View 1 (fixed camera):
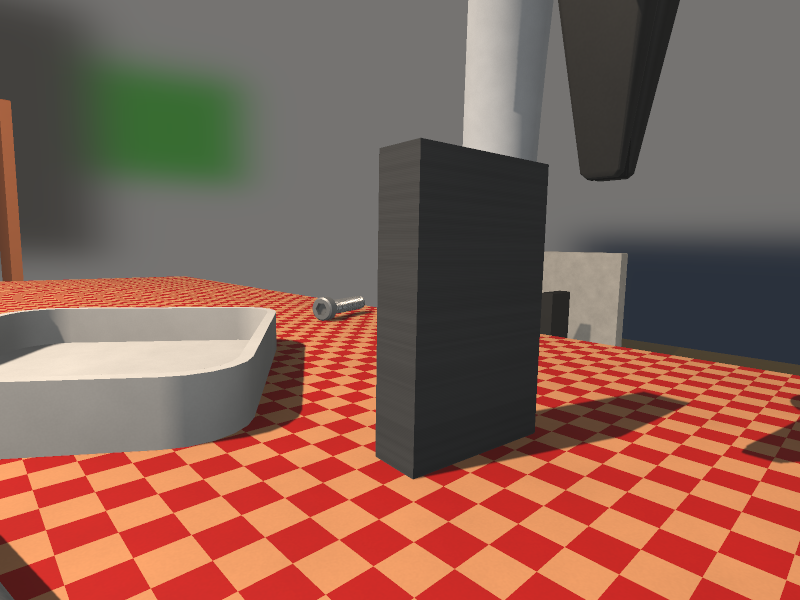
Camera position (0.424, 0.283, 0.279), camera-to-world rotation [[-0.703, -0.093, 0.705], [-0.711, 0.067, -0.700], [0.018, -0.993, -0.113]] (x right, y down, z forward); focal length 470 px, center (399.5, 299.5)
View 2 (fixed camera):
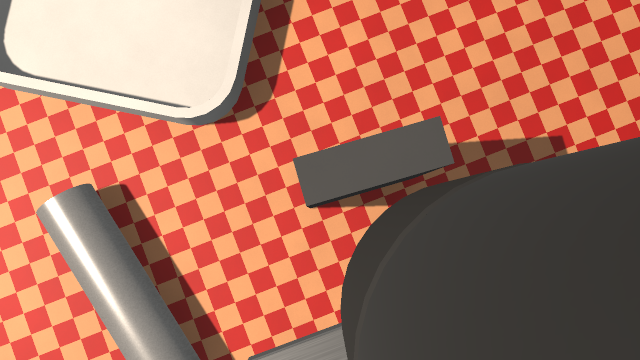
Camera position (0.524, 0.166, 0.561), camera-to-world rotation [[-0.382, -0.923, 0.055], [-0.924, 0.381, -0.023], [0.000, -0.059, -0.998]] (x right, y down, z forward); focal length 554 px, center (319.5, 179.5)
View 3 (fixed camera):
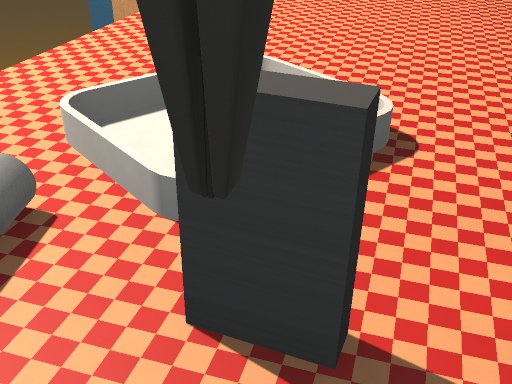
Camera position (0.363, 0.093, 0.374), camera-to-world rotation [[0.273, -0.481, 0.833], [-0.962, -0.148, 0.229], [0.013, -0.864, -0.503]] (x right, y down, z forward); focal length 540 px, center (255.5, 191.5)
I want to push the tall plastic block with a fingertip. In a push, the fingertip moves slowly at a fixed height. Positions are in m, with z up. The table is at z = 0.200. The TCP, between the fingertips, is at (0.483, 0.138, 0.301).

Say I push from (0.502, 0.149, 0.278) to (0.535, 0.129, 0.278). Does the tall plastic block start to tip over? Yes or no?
Yes
